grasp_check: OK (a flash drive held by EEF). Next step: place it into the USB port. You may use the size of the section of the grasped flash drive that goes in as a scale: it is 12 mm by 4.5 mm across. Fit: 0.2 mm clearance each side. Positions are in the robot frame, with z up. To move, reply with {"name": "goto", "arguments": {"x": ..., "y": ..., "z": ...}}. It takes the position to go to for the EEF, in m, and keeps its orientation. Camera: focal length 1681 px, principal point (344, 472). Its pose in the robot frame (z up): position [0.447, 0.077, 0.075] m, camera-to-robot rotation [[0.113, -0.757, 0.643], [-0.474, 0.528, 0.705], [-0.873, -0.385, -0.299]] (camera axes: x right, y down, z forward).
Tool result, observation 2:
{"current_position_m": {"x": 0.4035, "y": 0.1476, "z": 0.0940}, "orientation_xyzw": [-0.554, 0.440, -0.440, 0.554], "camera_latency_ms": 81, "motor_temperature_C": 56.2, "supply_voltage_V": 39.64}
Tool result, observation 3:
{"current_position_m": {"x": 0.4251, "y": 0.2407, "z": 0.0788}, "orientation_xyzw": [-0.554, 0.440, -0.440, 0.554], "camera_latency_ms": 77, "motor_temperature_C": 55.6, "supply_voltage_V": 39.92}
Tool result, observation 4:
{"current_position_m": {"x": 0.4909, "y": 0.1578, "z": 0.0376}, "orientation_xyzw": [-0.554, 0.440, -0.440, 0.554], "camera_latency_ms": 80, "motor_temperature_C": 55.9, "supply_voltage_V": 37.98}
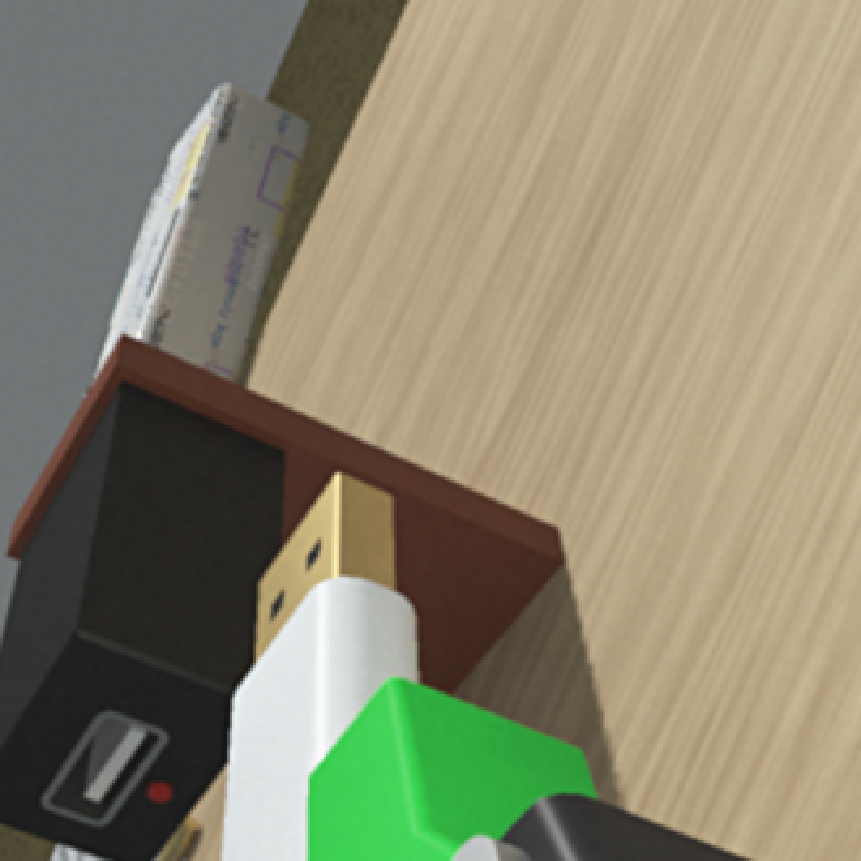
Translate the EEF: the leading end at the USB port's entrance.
{"name": "goto", "arguments": {"x": 0.4869, "y": 0.1924, "z": 0.0400}}
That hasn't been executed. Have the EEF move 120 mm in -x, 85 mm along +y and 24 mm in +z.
{"name": "goto", "arguments": {"x": 0.3709, "y": 0.2428, "z": 0.0616}}
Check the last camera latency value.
80 ms
